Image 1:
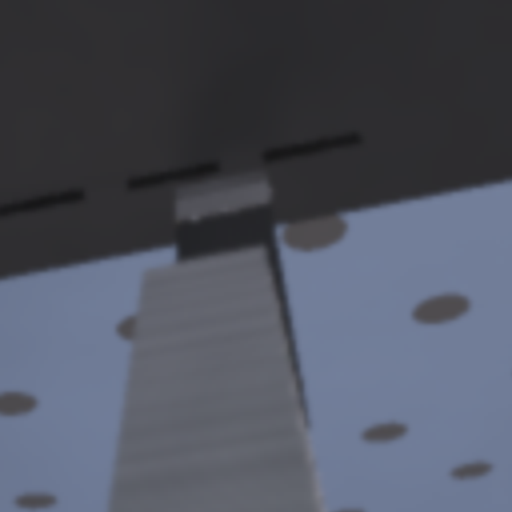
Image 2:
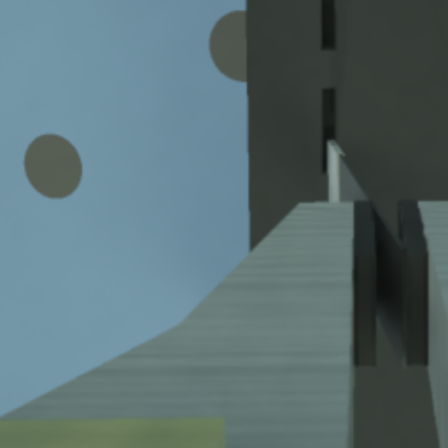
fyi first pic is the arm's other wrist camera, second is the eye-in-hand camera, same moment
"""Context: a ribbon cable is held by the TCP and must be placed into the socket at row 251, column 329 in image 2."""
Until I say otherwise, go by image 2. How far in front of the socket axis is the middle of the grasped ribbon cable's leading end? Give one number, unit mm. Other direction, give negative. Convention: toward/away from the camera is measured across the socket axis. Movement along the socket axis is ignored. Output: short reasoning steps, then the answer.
Image 2: tip at (331, 180), socket at (329, 251)
Image 1: tip at (220, 182), socket at (310, 148)
Let g be the gap along the axis, d the offset away from image 2's camera, and s the offset to the right in image 2
s ≈ -0.8 mm
In image 2 it looks -11.7 mm out along the axis: 0.32 g + 0.95 d + 0.01 s = -11.7
In image 1 it looks 1.6 mm out along the axis: 0.58 g + 0.12 d - 0.81 s = 1.6
Solving: g = 4.5 mm, d = -13.8 mm
So: 13.8

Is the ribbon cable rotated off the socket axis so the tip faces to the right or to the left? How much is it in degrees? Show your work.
Tip at (331, 180)
50 mm back along its center line: (393, 288)
If it were straight, that would be at (319, 289)
The difference has a component of 73.0 px to the right
At about 8.64 px/mm, that's 73.0 / 8.64 = 8.4 mm
Its back end leans asin(8.4 / 50) = 10° that way, so its tip points to the left
So: 10 degrees left

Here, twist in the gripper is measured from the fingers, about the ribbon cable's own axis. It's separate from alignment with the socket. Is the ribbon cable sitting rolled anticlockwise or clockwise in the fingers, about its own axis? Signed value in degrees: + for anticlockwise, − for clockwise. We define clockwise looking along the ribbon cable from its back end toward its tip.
0

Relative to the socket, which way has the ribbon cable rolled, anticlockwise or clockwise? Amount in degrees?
1 degree anticlockwise
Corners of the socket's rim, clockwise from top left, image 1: (261, 152), (358, 132), (360, 144), (263, 163)
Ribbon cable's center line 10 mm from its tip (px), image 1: (223, 213)
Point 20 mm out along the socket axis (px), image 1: (331, 232)
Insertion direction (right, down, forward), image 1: [0.00, -0.60, 0.80]
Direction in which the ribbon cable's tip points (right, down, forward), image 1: [0.04, -0.46, 0.89]
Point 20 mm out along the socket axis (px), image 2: (325, 294)
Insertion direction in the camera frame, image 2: [-0.01, -0.13, 0.99]
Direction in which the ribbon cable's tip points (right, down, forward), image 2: [-0.18, -0.13, 0.97]
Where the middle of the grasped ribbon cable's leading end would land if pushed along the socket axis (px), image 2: (332, 173)
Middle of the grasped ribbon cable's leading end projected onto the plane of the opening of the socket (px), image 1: (218, 164)
